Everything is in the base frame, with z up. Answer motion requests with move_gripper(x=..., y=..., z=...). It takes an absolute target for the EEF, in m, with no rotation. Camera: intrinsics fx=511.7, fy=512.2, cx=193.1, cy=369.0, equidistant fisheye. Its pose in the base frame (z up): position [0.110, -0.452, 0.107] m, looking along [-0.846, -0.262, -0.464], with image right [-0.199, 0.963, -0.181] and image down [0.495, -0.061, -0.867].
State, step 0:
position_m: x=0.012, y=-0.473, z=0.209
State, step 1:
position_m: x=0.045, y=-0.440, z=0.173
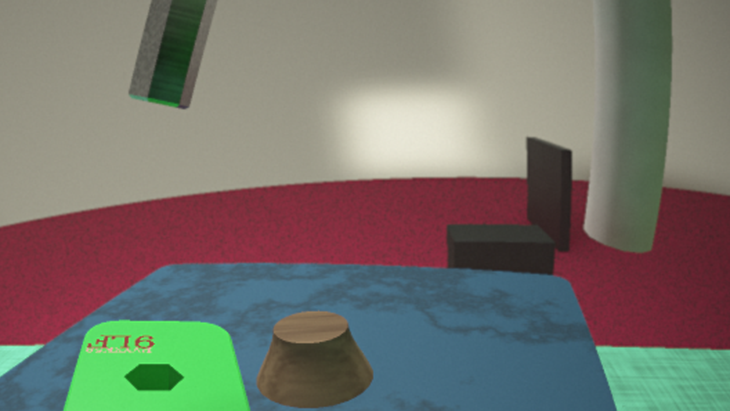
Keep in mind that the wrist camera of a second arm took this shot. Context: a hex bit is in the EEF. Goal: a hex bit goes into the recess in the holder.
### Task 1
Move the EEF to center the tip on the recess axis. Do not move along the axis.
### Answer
move_gripper(x=0.050, y=-0.438, z=0.173)
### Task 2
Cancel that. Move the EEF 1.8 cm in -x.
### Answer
move_gripper(x=0.027, y=-0.440, z=0.173)
